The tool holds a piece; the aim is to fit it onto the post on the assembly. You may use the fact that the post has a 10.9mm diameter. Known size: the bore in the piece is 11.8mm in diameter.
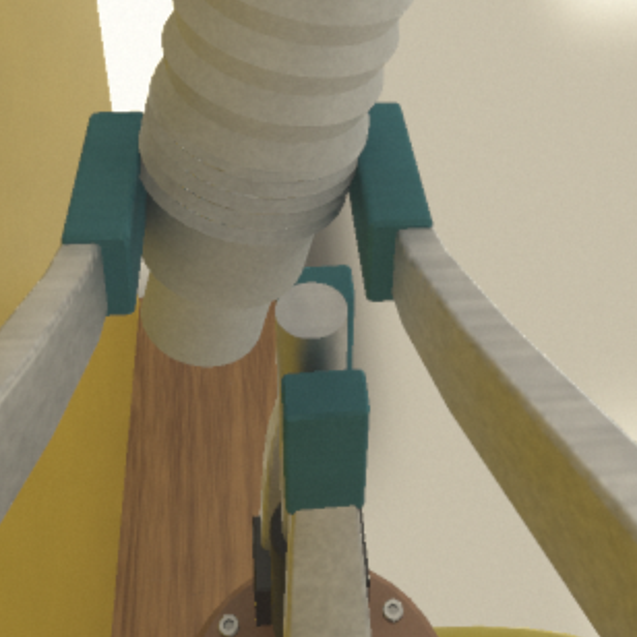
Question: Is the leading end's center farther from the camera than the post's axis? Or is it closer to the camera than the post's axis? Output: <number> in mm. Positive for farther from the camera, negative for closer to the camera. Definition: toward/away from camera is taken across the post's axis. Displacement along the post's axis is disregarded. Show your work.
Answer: Leading end at (201, 316), post at (311, 309)
Gap along the axis ≈ 2.2 mm
Pushed straight on, it lands at (202, 327)
Its miss has a component of 9.4 px closer to the camera
Scale that way ≈ 5.24 px/mm
Offset = 9.4 / 5.24 = 1.8 mm
Answer: -1.8
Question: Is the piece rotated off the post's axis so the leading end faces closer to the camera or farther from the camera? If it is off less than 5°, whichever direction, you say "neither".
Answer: neither
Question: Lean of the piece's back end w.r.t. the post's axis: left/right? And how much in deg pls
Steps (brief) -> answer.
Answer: Leading end at (201, 316)
50 mm back along its center line: (279, 34)
If it were straight, that would be at (177, 21)
The difference has a component of 102.1 px right
At about 8.33 px/mm, that's 102.1 / 8.33 = 12.3 mm
Its back end leans asin(12.3 / 50) = 14° that way, so its leading end points left
Answer: right, 14°
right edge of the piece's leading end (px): (261, 322)
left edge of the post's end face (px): (275, 312)
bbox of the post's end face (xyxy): [275, 282, 347, 338]
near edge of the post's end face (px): (314, 338)
